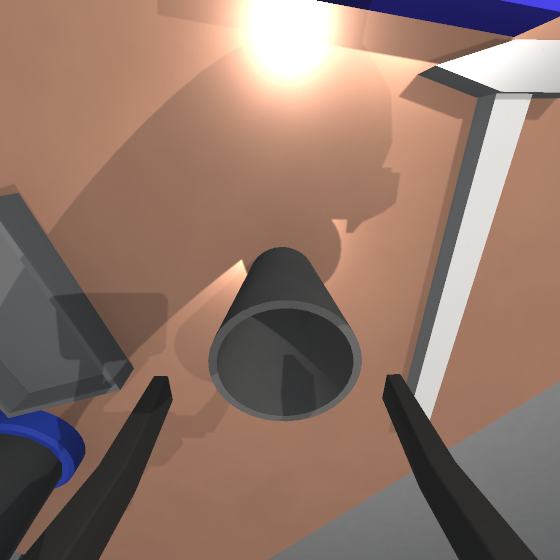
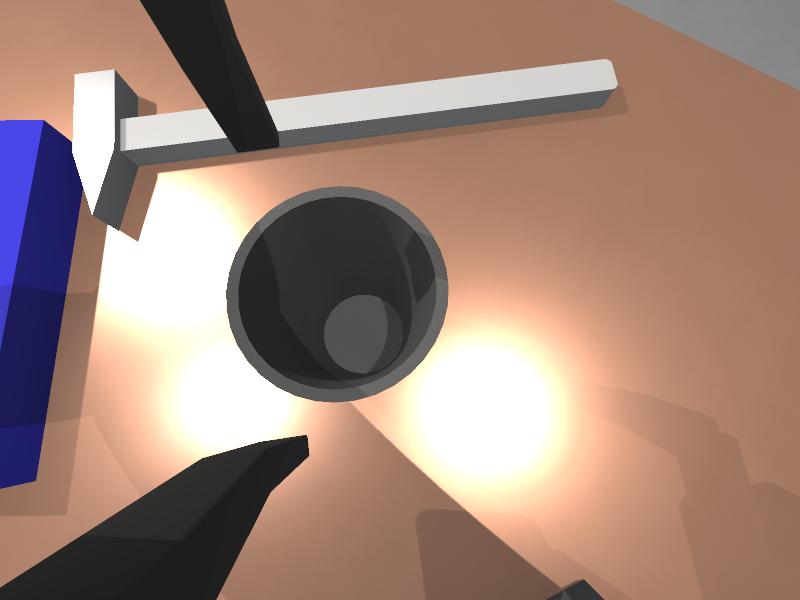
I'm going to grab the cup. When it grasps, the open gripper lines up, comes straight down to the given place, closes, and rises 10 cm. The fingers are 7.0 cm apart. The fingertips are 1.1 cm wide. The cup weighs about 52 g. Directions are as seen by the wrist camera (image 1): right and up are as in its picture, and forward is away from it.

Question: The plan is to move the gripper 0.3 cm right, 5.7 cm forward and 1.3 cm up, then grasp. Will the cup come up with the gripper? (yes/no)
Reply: yes

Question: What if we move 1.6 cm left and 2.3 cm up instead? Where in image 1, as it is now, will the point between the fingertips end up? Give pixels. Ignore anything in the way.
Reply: (230, 316)

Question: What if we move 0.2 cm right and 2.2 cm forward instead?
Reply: (282, 367)

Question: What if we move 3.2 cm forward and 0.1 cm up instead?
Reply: (278, 357)

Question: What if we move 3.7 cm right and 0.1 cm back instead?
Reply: (390, 389)

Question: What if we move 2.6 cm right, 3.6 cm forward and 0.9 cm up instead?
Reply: (335, 338)

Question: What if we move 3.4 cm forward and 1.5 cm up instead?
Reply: (278, 326)

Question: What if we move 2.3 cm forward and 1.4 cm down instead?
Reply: (278, 401)

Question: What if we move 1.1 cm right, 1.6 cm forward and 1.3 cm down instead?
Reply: (306, 406)
